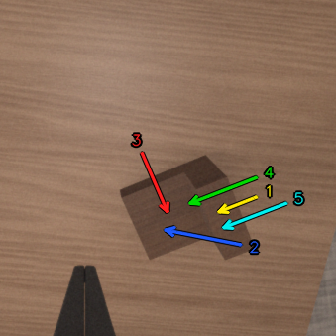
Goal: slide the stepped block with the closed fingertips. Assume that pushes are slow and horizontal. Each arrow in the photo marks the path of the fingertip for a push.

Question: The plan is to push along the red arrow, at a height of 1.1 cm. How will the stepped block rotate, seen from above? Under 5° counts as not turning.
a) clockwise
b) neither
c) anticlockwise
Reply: c
